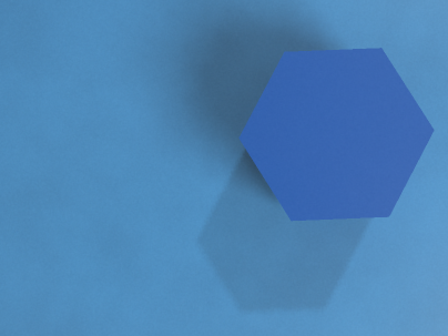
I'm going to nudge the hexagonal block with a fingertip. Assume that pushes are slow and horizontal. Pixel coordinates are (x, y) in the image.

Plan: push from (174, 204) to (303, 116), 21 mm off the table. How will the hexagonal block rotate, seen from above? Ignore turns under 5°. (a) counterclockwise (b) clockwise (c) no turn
b
